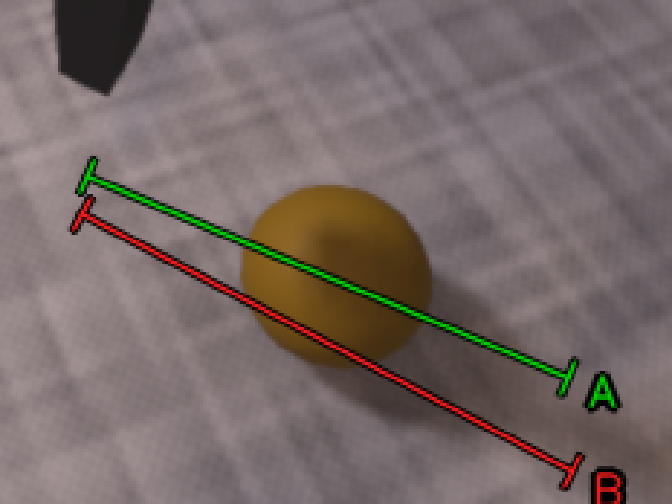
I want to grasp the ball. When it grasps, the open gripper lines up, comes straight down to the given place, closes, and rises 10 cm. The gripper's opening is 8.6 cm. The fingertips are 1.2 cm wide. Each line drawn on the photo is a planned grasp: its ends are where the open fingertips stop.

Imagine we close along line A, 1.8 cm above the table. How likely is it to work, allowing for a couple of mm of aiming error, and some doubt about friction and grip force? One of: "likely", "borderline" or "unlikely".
likely
